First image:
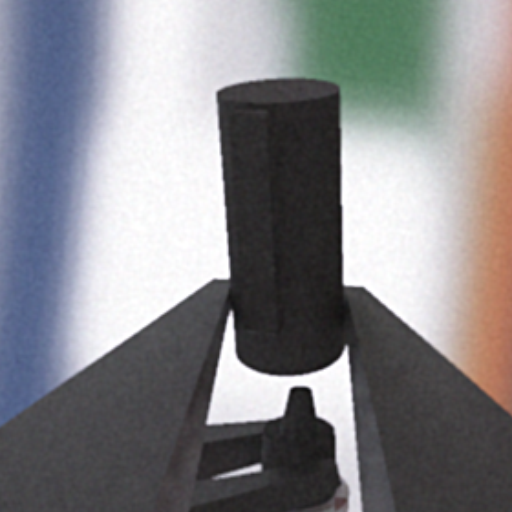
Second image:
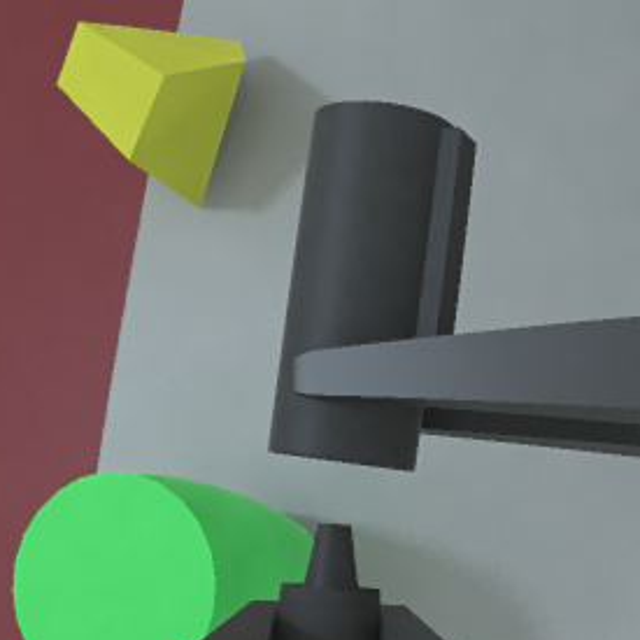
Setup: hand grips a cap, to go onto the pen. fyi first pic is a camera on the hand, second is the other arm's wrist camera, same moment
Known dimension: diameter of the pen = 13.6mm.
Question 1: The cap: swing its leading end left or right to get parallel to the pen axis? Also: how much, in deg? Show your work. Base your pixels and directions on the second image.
Leading end at [341, 462]
30 mm back along its center line: [373, 218]
If it were straight, that would be at [354, 221]
The difference has a component of 18.5 px right
At about 8.19 px/mm, that's 18.5 / 8.19 = 2.3 mm
Its rear end leans asin(2.3 / 30) = 4° that way, so its leading end points left
So: 4° right
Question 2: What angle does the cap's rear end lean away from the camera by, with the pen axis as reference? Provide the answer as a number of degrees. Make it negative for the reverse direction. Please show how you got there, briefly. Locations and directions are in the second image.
Leading end at [341, 462]
30 mm back along its center line: [373, 218]
If it were straight, that would be at [354, 221]
The difference has a component of 4.5 px towards the camera
At about 2.32 px/mm, that's 4.5 / 2.32 = 1.9 mm
Its rear end leans asin(1.9 / 30) = 4° that way, so its leading end points away from the camera
So: -4
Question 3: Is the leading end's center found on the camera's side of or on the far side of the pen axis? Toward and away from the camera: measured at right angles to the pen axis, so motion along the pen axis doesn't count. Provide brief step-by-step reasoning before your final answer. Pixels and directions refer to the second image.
The second image: leading end at [341, 462], pen at [334, 524]
The first image: leading end at [289, 350], pen at [300, 390]
Let g be the gap along the axis, d the offset away from the second image's camera, and s the offset to the right in the second image
s ≈ 0.3 mm
In the second image it looks 7.5 mm out along the axis: 1.0 g - 0.01 d = 7.5
In the first image it looks -1.9 mm across the axis (right is positive): 0.99 d + 0.13 s = -1.9
Solving: g = 7.5 mm, d = -2.0 mm
So: Camera's side
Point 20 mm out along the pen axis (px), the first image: [303, 275]
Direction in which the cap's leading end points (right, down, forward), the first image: [0.05, 0.92, 0.38]
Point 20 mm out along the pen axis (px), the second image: [344, 361]
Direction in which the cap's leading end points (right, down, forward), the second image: [-0.13, 0.99, 0.09]
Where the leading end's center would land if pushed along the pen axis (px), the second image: [337, 524]
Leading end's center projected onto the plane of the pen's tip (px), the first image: [289, 391]
